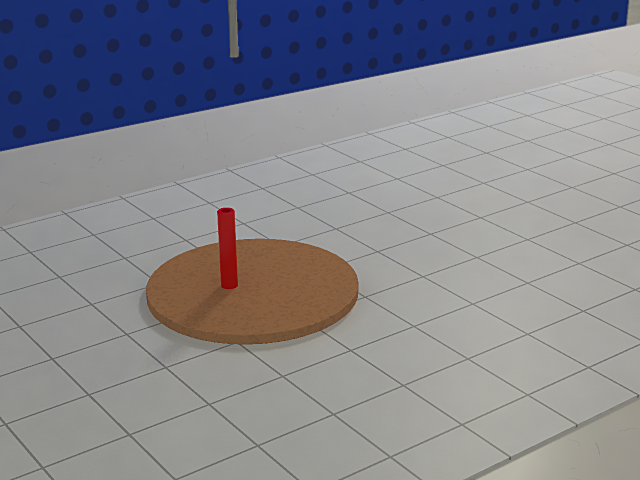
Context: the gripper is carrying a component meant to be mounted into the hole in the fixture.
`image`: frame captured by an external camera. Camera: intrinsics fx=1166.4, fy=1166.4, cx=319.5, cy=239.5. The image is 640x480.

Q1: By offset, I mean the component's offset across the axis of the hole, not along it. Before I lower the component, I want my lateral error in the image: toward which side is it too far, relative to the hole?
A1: The right.
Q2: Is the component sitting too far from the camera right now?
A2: No
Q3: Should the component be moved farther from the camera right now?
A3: Yes
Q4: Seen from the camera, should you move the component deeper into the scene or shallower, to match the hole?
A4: Deeper
